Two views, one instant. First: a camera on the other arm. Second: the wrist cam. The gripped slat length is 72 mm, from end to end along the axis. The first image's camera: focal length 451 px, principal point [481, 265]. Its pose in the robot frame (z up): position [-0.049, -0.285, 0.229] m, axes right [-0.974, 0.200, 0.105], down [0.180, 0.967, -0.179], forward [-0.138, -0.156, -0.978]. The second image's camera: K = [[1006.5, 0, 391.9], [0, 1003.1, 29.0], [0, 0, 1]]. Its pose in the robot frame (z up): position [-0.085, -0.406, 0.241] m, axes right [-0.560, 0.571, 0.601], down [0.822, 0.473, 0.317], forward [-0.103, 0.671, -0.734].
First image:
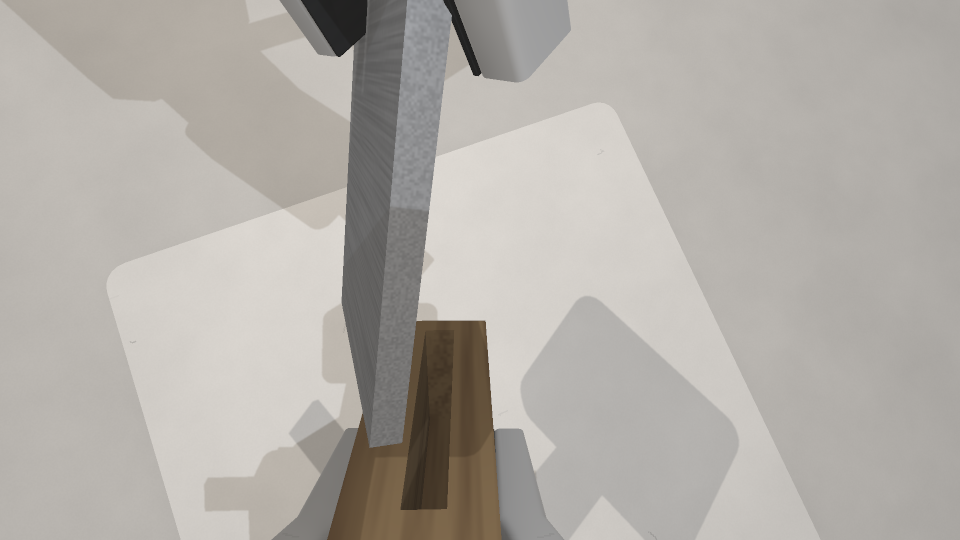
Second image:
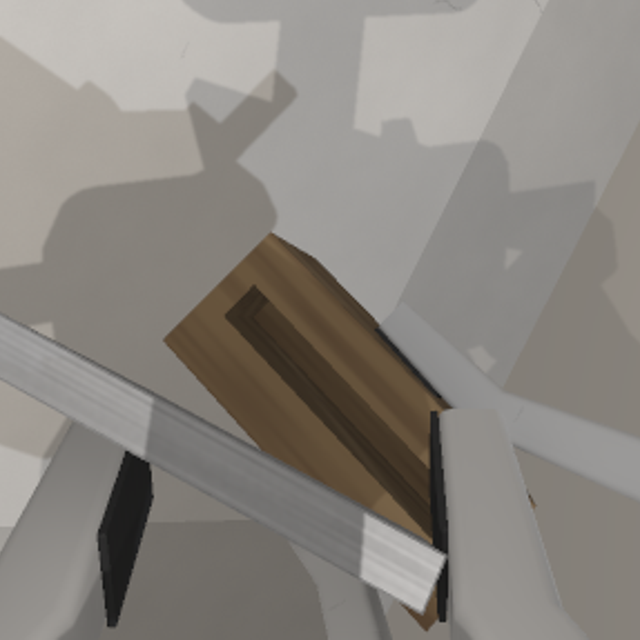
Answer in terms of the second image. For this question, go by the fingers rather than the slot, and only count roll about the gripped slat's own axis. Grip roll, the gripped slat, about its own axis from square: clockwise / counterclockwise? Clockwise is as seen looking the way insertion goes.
clockwise

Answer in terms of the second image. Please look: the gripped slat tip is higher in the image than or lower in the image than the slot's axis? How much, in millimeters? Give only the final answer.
8.9 mm lower

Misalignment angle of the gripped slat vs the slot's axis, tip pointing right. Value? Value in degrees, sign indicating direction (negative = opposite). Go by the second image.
-2

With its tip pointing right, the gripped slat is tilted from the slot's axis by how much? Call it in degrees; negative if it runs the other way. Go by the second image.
-2

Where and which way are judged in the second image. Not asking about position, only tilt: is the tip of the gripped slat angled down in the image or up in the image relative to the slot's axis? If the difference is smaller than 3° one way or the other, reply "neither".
down

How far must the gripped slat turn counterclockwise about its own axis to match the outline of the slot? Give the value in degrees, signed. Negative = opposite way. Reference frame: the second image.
-19

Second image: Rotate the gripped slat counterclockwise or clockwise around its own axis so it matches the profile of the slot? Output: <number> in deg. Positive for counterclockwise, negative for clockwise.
-19
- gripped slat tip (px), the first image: [365, 358]
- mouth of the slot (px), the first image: [433, 398]
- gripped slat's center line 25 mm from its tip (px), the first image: [374, 229]
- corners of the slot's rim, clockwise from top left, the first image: [425, 330], [454, 330], [447, 509], [400, 510]
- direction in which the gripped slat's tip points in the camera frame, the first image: [-0.15, 0.92, 0.35]
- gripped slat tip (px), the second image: [275, 477]
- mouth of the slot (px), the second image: [339, 407]
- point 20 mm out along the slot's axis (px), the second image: [327, 418]
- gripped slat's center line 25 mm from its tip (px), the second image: [255, 470]
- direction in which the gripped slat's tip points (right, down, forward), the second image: [-0.01, 0.43, 0.90]
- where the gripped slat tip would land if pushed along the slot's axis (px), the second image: [285, 467]
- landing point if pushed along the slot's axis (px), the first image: [370, 400]

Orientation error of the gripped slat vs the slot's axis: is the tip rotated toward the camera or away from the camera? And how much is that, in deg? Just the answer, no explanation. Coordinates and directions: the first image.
3° toward

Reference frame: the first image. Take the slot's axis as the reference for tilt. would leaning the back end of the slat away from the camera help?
no

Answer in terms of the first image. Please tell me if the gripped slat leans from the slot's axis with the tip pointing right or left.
left

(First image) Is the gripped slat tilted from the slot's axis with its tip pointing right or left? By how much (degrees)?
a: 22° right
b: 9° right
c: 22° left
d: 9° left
d
